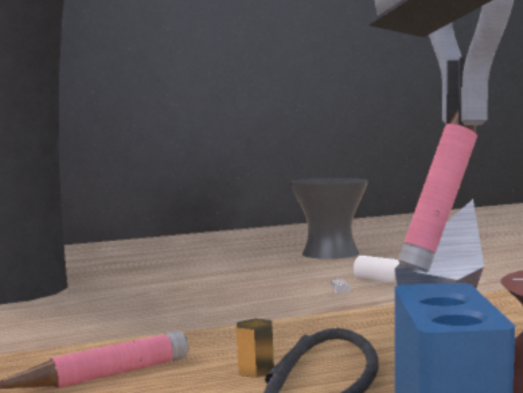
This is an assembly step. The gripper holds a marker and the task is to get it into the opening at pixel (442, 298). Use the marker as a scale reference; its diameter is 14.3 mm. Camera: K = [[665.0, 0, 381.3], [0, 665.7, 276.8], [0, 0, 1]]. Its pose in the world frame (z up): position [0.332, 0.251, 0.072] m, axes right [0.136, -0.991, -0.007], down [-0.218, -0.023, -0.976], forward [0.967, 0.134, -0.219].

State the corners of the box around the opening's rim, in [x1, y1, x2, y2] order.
[419, 293, 465, 304]
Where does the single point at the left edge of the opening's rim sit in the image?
x=419, y=298
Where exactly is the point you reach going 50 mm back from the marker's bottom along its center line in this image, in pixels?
x=451, y=157
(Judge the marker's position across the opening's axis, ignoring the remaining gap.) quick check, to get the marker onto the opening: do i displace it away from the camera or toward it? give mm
toward the camera, 28 mm
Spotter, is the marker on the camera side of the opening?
No
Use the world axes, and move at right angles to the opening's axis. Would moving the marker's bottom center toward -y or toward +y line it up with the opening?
-y
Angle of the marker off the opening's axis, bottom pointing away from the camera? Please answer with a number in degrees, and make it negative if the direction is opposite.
-15
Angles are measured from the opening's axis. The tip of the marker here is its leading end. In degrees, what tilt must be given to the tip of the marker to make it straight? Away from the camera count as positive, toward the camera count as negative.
+15°
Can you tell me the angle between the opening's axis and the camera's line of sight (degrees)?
76°
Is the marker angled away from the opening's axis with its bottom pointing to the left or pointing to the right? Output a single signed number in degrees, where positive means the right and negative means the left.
-19
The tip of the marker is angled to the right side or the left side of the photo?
It is angled to the left side.
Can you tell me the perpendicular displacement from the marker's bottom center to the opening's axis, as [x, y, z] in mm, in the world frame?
[-27.5, -14.0, 0.0]
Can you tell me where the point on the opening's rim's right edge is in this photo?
x=465, y=299
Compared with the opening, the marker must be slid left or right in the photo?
Right
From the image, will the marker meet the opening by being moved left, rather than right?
No
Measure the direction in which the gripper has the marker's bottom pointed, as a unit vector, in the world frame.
[-0.27, 0.31, -0.91]
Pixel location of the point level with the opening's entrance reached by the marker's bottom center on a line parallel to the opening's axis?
x=412, y=282
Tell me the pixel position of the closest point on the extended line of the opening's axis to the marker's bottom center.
x=442, y=282
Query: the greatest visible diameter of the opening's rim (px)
46 px
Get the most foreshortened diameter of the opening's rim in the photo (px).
12 px
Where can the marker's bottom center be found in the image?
x=412, y=267
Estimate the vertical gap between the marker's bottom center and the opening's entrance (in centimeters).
0.6 cm
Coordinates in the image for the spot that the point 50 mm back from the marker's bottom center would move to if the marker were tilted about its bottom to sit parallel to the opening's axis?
x=413, y=148
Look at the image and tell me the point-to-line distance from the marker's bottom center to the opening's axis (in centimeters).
3.1 cm
